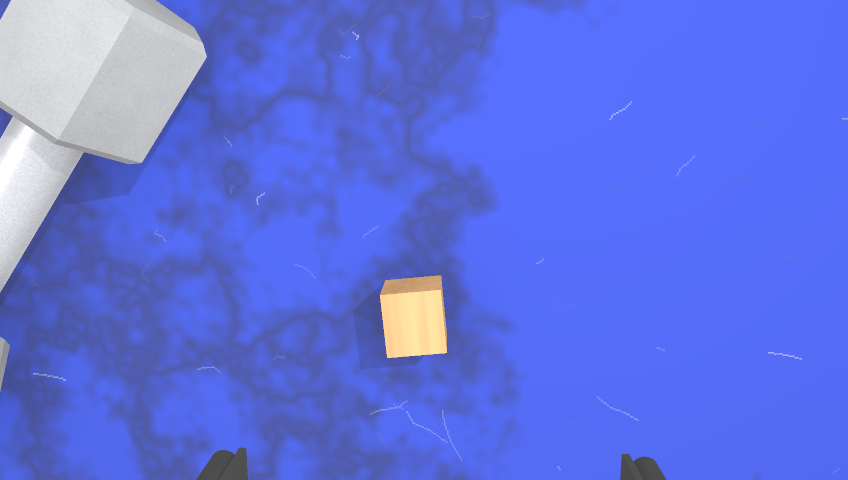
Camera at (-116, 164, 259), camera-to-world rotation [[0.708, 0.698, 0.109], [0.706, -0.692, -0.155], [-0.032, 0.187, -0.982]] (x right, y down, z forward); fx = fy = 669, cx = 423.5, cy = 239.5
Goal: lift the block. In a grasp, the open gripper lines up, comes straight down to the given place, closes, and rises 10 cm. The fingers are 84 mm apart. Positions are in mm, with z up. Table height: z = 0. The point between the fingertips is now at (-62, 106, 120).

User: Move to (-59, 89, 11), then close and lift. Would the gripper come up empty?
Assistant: Yes

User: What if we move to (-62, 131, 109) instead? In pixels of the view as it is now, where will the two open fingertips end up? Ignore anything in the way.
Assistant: (331, 376) and (689, 380)

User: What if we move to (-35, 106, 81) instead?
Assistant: (355, 458) and (648, 463)

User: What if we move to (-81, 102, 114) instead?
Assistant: (184, 411) and (544, 416)

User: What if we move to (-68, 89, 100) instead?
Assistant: (212, 452) and (536, 457)

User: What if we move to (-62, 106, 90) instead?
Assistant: (279, 409) and (591, 414)

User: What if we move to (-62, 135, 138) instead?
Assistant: (320, 420) and (758, 426)

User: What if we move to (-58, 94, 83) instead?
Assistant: (269, 437) and (564, 441)
